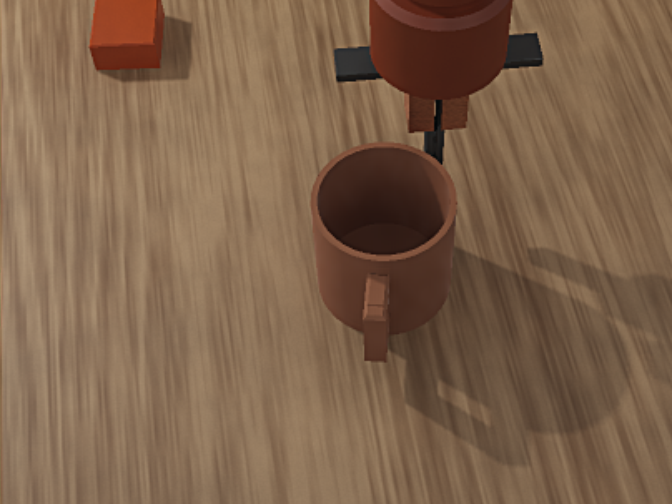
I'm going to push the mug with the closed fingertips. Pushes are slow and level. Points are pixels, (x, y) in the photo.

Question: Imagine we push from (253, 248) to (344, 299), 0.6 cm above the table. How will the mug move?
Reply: It slides, and turns counterclockwise by about 20° (seen from above).
